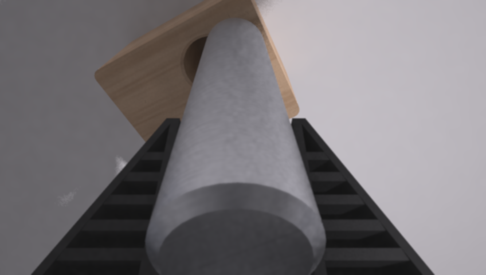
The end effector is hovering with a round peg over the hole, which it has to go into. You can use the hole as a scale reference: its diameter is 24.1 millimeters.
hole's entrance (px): (211, 66)
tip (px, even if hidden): (235, 47)
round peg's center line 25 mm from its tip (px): (235, 68)
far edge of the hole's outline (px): (207, 92)
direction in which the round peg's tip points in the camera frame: [-0.02, -0.53, 0.85]
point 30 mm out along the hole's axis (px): (204, 95)
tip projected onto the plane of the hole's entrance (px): (235, 46)
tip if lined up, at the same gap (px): (211, 67)
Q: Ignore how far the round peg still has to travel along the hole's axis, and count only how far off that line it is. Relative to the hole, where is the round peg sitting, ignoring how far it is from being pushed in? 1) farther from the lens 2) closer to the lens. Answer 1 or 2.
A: 2
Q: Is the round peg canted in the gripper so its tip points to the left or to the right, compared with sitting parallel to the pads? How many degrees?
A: 1 degree left
